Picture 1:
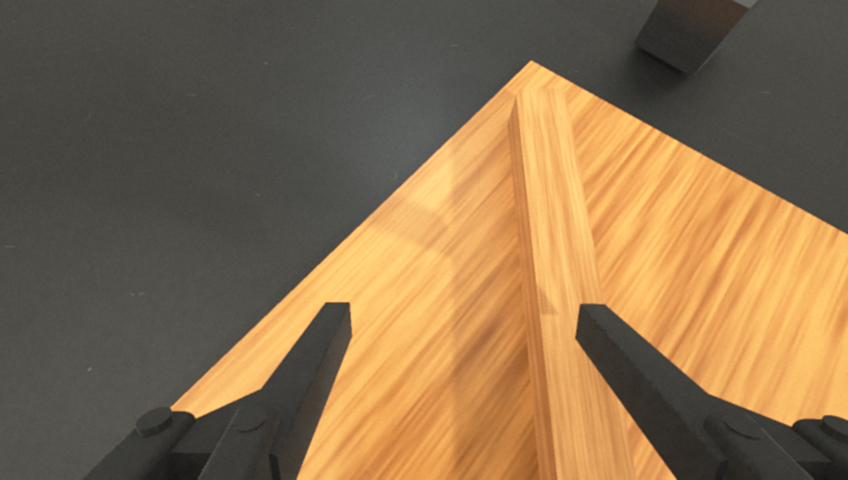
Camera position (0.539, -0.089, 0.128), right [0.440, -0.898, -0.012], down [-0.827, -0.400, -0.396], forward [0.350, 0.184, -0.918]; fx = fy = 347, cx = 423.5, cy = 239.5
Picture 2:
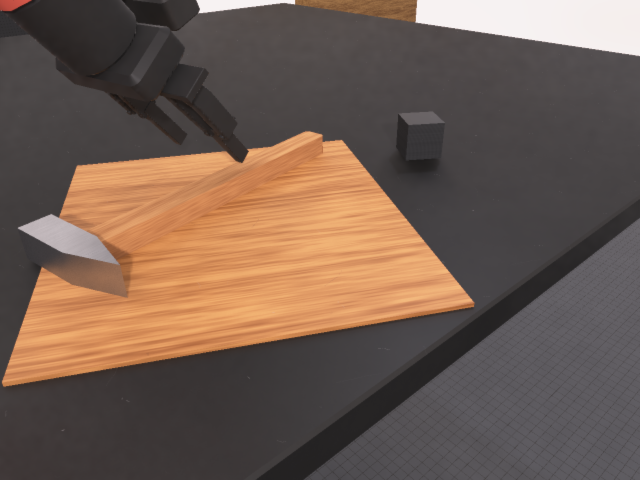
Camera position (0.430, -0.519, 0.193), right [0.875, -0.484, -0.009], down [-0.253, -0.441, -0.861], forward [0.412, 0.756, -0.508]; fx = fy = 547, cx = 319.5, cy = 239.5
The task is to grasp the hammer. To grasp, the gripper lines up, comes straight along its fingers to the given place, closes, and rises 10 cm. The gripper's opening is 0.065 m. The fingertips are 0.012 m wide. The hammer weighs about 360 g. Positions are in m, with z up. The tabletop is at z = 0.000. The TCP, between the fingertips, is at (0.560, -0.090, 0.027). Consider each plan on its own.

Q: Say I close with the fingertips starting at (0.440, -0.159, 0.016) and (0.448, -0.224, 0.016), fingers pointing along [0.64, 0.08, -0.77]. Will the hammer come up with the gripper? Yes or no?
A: No

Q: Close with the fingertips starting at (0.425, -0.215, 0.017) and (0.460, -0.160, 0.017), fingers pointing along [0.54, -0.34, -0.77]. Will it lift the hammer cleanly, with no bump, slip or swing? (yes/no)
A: no

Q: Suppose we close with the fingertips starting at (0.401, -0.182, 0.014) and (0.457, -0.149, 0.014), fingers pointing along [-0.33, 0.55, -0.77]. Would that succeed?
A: Yes.

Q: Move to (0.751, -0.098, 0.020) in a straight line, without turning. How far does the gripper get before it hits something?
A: About 0.151 m

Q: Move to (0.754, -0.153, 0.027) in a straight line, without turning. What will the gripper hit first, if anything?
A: The cube
